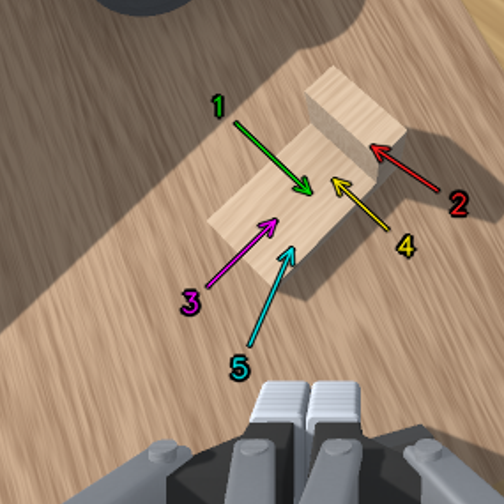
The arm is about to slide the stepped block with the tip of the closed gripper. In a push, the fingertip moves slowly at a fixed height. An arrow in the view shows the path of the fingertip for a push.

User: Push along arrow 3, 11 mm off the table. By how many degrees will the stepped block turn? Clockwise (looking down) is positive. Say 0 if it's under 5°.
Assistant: 0
